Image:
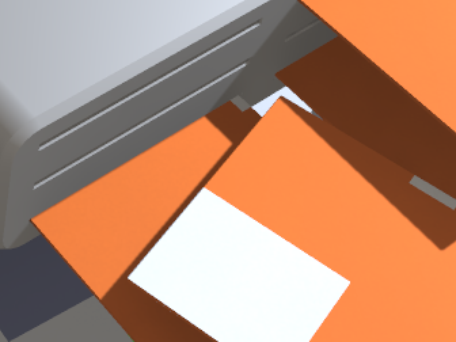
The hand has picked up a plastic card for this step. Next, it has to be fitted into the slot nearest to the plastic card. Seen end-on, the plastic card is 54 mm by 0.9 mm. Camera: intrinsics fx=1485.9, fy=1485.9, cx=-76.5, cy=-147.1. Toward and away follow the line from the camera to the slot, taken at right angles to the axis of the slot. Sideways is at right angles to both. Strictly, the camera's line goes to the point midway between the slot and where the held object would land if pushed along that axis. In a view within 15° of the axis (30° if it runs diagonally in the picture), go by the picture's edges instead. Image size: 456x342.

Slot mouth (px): (147, 120)
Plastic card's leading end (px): (207, 182)
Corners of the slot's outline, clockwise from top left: (40, 180), (247, 60), (245, 64), (39, 185)
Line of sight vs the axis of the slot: 66.2°
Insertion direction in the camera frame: [-0.57, -0.56, 0.60]
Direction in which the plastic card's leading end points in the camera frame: [-0.77, -0.45, 0.45]
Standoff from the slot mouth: 16.3 mm
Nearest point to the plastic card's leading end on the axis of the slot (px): (205, 179)
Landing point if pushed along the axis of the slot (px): (149, 123)
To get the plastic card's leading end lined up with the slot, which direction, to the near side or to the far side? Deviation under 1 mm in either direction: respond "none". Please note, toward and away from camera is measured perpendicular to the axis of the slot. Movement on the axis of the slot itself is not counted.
Near side
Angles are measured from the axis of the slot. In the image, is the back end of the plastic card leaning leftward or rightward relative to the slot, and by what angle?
Rightward, 12.7°
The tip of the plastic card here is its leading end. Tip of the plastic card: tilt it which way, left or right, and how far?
12.7° to the right
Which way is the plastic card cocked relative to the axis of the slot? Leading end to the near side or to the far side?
Near side
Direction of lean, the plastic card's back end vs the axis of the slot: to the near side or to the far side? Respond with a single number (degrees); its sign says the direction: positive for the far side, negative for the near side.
8.8
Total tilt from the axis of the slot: 15.4°
